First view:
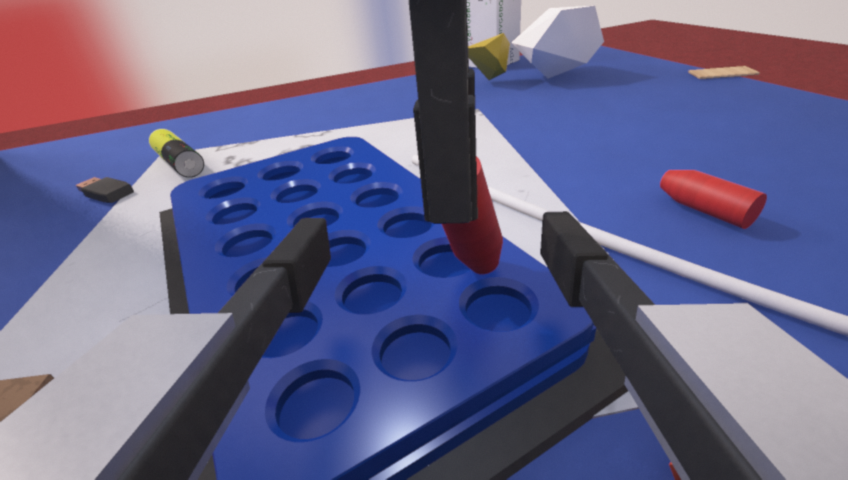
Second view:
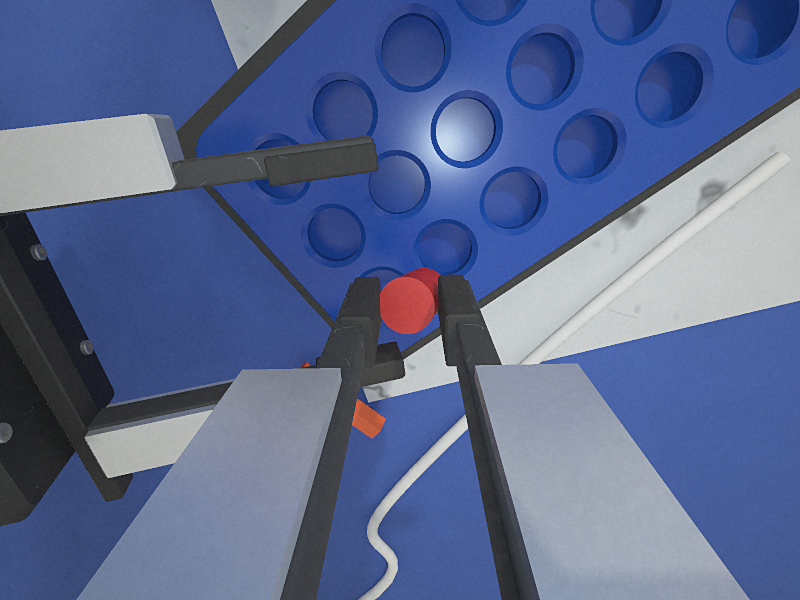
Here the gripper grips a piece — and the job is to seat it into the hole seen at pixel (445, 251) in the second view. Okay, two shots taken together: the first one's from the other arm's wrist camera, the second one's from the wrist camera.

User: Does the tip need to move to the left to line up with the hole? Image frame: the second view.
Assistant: No
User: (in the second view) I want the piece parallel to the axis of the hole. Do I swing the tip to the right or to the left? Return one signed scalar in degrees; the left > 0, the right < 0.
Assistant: 9
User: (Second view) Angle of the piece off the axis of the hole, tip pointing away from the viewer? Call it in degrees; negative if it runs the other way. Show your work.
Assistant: Tip at (428, 287)
30 mm back along its center line: (412, 300)
If it were straight, that would be at (432, 322)
The difference has a component of 23.2 px toward the viewer
At about 3.08 px/mm, that's 23.2 / 3.08 = 7.5 mm
Its tail end leans asin(7.5 / 30) = 14° that way, so its tip points away from the viewer
Answer: 14
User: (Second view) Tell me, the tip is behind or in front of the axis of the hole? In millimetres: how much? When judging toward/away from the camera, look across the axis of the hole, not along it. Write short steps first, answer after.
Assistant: The second view: tip at (428, 287), hole at (445, 251)
The first view: tip at (484, 262), hole at (446, 256)
Let g be the gap along the axis, d the offset away from the second view's camera, and s the offset to the right in the second view
s ≈ -8.3 mm
In the second view it looks 10.8 mm out along the axis: 0.27 g + 0.96 d + 0.1 s = 10.8
In the first view it looks -3.2 mm out along the axis: 0.8 g + 0.05 d + 0.6 s = -3.2
Solving: g = 1.5 mm, d = 11.7 mm
Answer: Behind, 11.7 mm
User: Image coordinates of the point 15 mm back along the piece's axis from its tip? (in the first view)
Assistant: (473, 231)
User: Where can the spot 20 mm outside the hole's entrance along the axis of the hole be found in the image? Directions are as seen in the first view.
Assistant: (442, 205)
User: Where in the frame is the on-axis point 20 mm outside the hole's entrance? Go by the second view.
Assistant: (450, 268)
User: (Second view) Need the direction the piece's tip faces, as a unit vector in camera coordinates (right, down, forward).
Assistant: [0.23, -0.16, 0.96]
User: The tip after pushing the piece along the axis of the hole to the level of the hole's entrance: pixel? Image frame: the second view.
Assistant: (428, 286)
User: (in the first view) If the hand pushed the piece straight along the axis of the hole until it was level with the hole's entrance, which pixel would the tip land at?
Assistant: (484, 266)
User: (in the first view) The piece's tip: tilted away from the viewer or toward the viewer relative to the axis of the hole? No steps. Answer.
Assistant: Away
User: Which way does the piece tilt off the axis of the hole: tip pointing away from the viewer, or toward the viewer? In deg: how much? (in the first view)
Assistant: Away, 11°
